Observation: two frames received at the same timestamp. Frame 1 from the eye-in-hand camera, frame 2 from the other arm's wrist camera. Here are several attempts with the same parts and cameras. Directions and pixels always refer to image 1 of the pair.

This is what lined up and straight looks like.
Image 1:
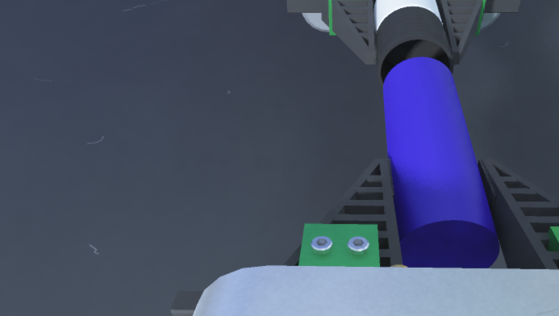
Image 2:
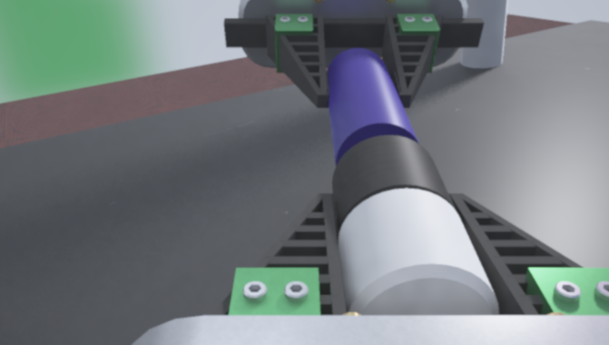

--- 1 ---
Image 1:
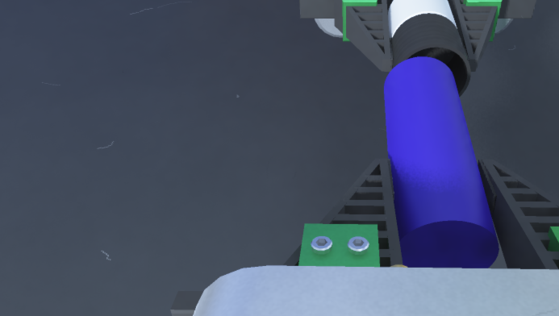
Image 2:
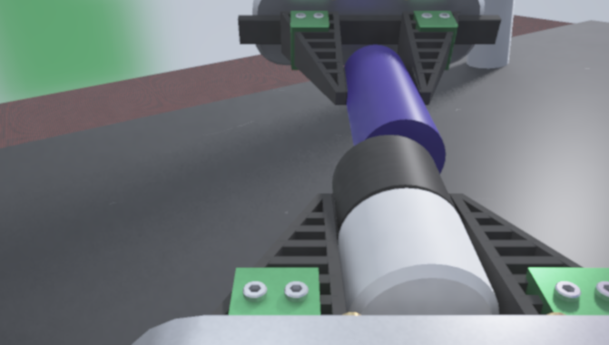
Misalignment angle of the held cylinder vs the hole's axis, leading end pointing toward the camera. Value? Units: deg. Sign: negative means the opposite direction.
0
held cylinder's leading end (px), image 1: (419, 87)
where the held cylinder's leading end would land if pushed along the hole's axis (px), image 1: (416, 73)
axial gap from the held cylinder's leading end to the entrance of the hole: 10.6 mm

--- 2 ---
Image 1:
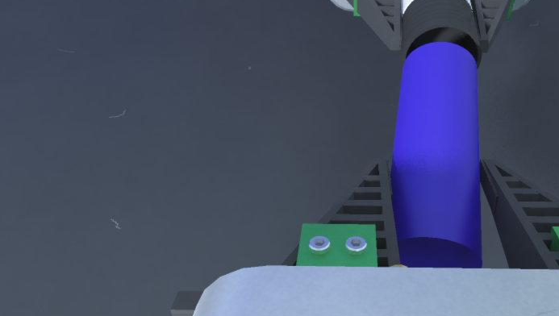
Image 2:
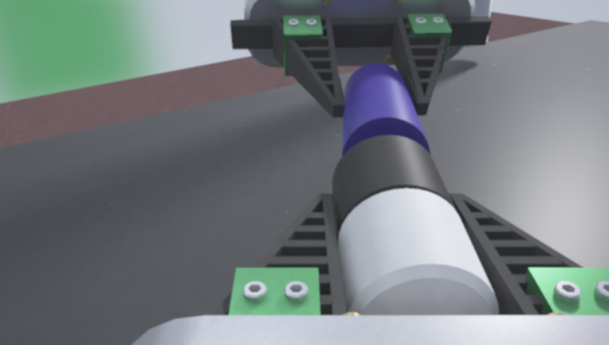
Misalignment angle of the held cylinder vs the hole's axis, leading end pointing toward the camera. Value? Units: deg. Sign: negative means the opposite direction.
5
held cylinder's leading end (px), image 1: (439, 71)
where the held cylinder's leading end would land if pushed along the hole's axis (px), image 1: (437, 54)
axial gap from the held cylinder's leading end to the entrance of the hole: 11.6 mm

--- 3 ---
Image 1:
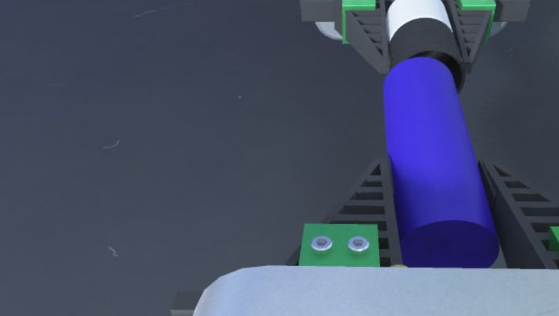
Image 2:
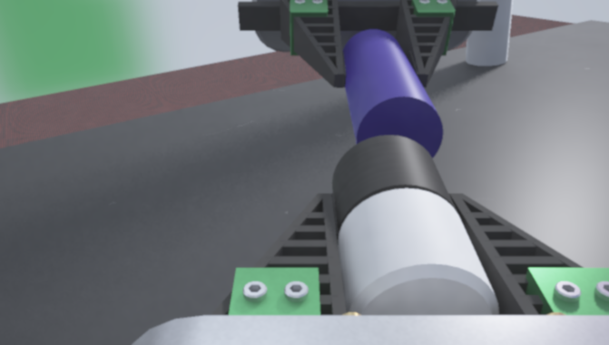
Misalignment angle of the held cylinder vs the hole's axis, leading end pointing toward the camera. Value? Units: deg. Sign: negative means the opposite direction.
0
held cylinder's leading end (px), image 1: (418, 88)
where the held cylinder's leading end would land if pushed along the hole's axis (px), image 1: (414, 66)
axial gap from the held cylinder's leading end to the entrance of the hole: 17.0 mm

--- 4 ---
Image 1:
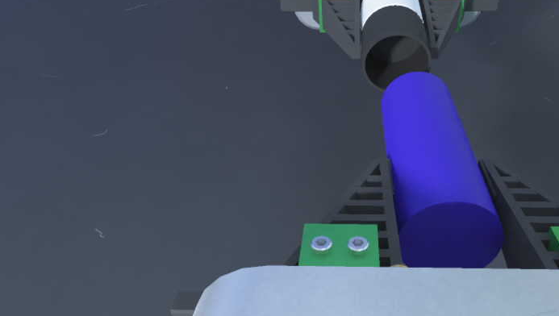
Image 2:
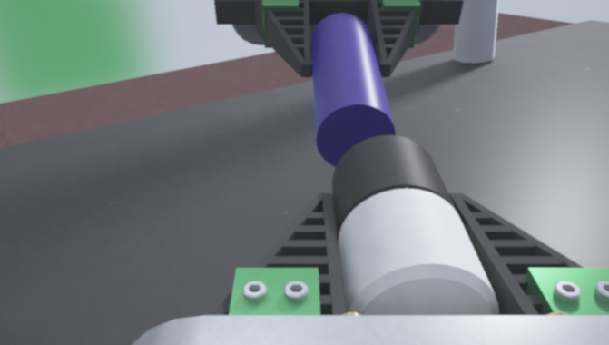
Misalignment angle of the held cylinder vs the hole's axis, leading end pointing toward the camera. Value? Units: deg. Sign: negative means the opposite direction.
-8
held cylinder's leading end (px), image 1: (415, 103)
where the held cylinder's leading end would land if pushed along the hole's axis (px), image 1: (409, 64)
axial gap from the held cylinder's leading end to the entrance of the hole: 30.8 mm
